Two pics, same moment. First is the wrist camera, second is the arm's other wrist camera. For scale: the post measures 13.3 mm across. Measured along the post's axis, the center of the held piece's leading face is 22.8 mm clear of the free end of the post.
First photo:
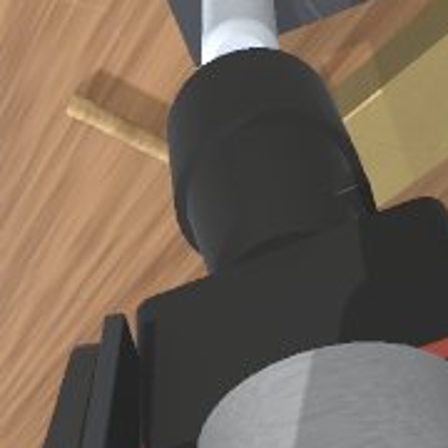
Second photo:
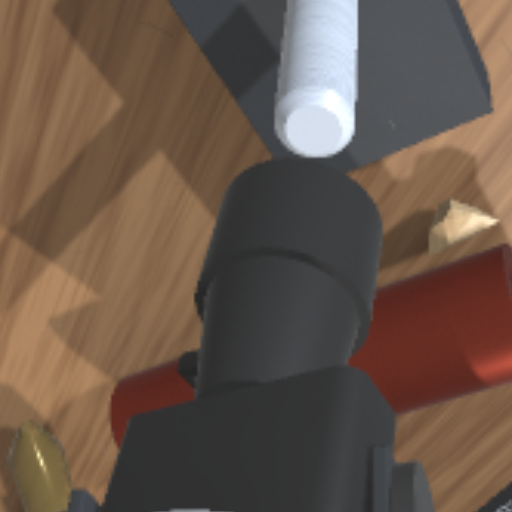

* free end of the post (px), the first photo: (240, 63)
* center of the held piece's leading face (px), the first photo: (250, 130)
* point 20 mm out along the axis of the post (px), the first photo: (243, 123)
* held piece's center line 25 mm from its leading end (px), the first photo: (278, 230)
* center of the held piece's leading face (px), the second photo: (302, 225)
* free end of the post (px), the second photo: (313, 130)
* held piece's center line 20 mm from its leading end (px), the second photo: (280, 324)
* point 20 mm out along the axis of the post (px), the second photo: (308, 210)
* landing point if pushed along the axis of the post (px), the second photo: (309, 133)
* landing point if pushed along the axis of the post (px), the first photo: (246, 60)

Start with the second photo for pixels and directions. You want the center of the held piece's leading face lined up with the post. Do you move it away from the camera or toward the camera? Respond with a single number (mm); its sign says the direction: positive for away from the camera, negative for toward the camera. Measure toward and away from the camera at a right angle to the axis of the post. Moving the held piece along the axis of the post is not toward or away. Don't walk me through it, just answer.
-0.6

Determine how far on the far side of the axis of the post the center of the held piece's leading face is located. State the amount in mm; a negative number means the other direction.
0.6

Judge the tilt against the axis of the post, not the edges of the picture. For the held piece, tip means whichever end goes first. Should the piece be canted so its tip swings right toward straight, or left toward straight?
Left

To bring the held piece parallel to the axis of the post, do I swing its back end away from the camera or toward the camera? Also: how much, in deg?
2.3 deg toward
